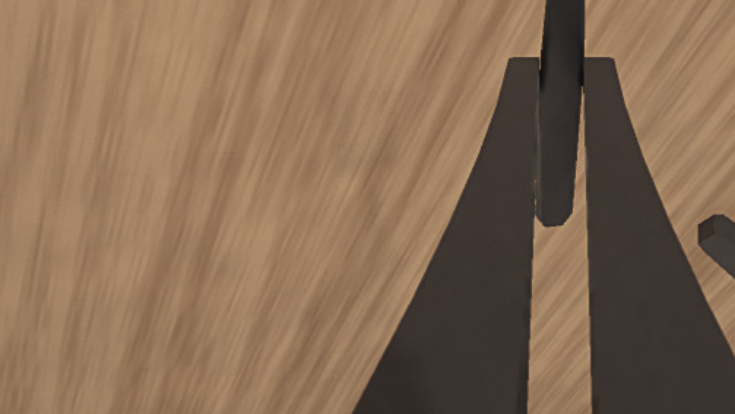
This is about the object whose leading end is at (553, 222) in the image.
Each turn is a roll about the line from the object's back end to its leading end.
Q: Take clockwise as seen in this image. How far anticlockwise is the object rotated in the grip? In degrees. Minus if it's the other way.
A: 9
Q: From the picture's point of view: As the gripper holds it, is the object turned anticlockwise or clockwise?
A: anticlockwise
